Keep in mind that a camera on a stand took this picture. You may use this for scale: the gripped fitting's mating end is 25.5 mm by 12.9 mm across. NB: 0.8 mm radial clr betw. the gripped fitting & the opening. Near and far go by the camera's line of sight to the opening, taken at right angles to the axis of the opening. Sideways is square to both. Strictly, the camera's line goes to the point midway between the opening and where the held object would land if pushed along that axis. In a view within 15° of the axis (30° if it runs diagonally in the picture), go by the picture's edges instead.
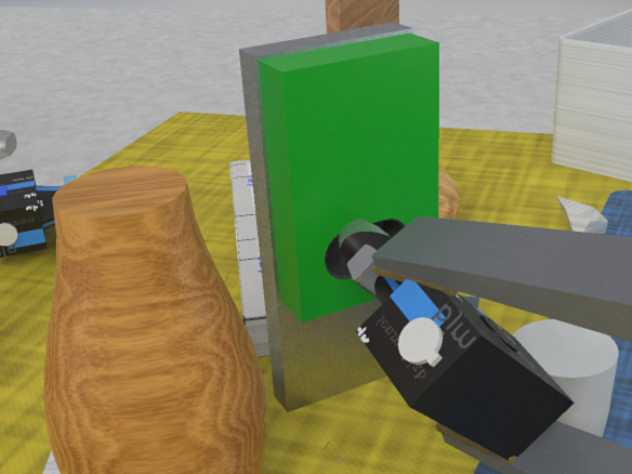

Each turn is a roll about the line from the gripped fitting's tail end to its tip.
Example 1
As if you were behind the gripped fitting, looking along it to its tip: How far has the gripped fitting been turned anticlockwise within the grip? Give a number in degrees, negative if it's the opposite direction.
26
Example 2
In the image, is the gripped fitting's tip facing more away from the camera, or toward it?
Away
